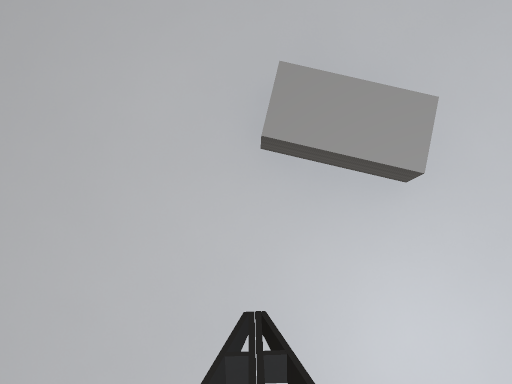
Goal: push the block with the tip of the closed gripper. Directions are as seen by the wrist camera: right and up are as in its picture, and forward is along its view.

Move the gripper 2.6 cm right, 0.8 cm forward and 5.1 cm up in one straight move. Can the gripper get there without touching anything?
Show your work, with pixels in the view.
Path of the gripper's tip: [254, 320] to [326, 174]
Height above the table: 1.5 cm to 1.5 cm
Nothing is in the way.
Answer: Yes
